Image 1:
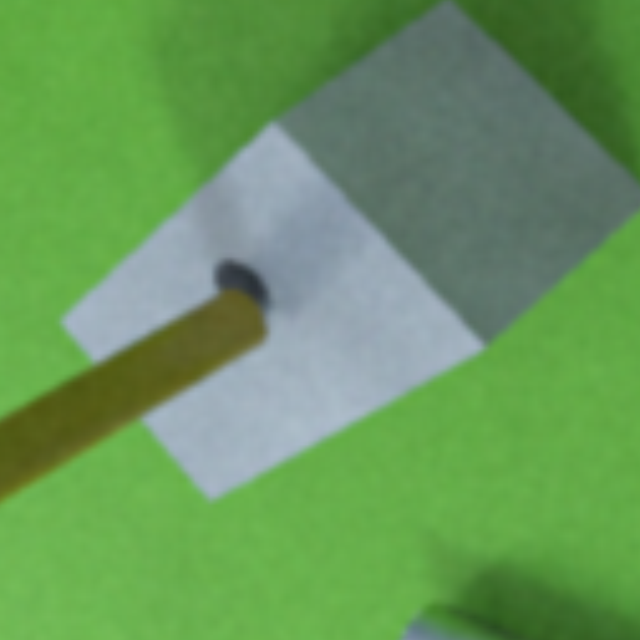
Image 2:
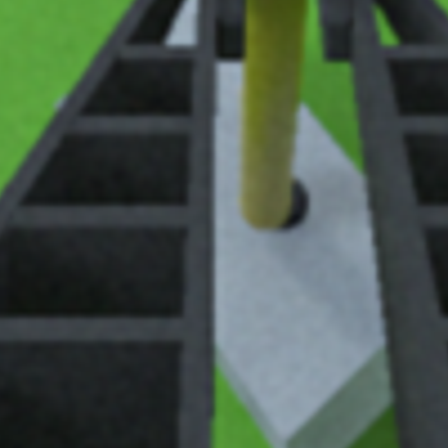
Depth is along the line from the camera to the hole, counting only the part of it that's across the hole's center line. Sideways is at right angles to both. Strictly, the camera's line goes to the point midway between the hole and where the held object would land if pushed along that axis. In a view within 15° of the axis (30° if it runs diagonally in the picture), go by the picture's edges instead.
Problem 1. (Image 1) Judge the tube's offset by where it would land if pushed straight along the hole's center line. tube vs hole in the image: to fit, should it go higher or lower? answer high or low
high
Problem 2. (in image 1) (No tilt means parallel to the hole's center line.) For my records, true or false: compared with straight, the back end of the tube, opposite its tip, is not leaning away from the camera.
True
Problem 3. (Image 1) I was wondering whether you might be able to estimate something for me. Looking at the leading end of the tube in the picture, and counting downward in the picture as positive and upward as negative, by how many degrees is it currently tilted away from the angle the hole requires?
+6°
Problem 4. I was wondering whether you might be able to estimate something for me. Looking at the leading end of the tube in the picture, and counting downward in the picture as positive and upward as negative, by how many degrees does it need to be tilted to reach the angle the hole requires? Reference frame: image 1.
-6°
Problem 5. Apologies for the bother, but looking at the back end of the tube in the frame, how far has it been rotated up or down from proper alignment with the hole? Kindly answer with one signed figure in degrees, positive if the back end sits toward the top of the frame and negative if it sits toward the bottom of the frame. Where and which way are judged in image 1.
+6°
